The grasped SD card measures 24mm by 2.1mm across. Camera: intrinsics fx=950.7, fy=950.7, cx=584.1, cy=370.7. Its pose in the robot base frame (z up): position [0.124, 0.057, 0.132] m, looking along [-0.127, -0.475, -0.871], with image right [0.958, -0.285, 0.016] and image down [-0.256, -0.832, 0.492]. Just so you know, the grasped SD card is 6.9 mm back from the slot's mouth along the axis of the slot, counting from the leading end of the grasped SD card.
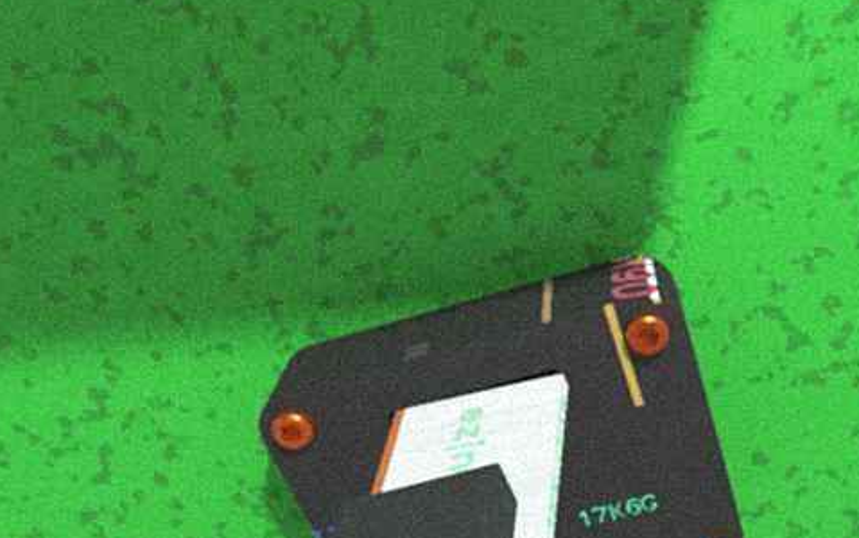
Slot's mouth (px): x=474, y=404
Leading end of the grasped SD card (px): x=480, y=397
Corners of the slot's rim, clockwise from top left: x=385, y=415, x=556, y=369, x=565, y=393, x=395, y=438
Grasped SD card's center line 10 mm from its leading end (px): x=470, y=449
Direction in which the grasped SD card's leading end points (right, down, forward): [0.05, -0.63, 0.78]
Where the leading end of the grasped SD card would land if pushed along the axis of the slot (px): x=484, y=372
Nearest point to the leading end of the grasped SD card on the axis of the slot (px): x=470, y=430

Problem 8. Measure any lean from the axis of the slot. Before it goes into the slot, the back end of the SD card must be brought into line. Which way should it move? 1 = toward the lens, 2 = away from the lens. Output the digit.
1

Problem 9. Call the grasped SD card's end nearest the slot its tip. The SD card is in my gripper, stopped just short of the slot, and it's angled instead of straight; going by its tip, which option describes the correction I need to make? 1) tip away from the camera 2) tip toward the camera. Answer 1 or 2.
1

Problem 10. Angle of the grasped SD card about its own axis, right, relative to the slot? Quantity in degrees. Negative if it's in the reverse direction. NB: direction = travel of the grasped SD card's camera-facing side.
-1.2

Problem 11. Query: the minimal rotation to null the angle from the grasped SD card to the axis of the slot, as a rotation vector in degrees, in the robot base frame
[-8, 6, 0]

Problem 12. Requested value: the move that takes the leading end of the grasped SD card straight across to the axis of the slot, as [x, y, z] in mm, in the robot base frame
[-3.1, -4.5, 0.0]

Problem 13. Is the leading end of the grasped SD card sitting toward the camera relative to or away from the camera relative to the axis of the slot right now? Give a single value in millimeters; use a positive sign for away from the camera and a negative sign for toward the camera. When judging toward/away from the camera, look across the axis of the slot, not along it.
-5

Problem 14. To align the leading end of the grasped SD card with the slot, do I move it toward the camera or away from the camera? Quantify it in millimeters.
Away, 5 mm

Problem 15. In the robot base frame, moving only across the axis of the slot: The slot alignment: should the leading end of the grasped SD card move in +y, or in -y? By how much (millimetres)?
-y, 5 mm

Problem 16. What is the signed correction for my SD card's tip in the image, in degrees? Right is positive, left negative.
-1.8°

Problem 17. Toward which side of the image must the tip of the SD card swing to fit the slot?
Left
